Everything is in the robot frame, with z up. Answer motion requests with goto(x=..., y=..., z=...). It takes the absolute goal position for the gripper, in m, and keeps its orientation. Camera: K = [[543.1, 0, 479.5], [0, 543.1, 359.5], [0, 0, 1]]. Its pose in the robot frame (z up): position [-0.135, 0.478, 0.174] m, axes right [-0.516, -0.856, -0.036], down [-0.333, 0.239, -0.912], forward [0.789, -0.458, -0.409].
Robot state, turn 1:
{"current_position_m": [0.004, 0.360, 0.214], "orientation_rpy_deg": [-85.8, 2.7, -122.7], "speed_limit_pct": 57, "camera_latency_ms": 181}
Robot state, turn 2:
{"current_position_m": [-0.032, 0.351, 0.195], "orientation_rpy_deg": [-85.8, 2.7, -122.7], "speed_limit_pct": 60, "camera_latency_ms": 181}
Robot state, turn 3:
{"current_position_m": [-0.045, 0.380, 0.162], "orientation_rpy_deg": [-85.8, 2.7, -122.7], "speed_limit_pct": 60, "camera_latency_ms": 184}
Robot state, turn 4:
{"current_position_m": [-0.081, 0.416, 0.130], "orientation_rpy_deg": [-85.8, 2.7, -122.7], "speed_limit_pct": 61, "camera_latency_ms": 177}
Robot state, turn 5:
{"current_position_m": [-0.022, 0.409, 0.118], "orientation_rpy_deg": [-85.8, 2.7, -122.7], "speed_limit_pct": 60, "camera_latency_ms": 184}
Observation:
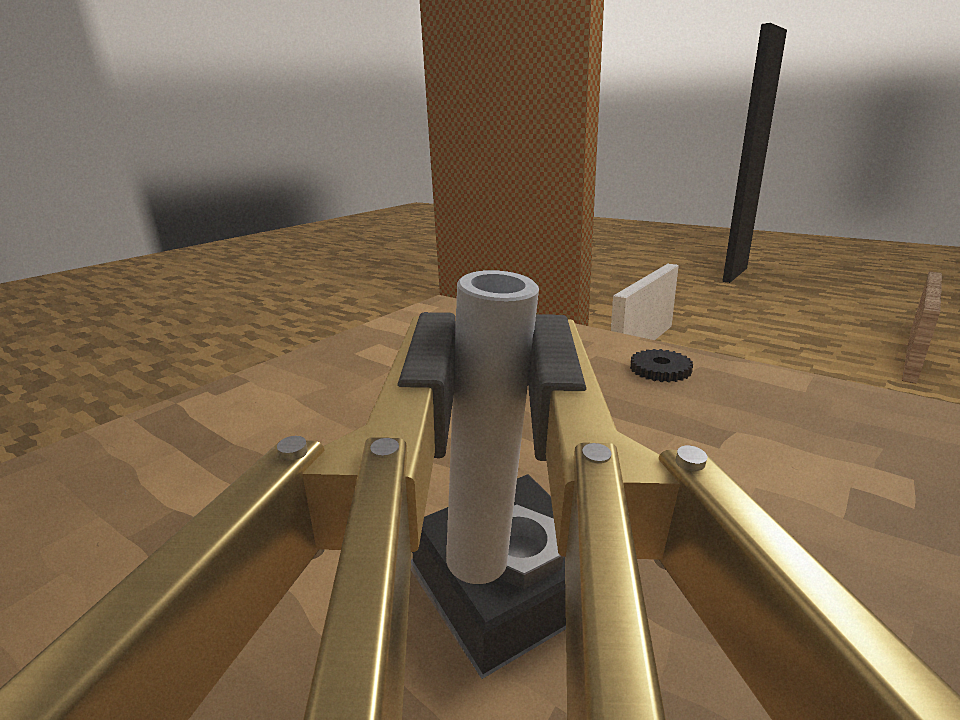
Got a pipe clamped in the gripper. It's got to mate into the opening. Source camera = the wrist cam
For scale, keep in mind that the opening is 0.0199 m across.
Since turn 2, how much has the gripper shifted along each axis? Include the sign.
[0.010, 0.058, -0.077]

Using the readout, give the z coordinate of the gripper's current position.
0.118

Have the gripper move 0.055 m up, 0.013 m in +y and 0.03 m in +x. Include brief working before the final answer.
Now at [-0.022, 0.409, 0.118]
Move by [0.030, 0.013, 0.055]
x: -0.022 + 0.030 = 0.008
y: 0.409 + 0.013 = 0.422
z: 0.118 + 0.055 = 0.173
Answer: goto(x=0.008, y=0.422, z=0.173)
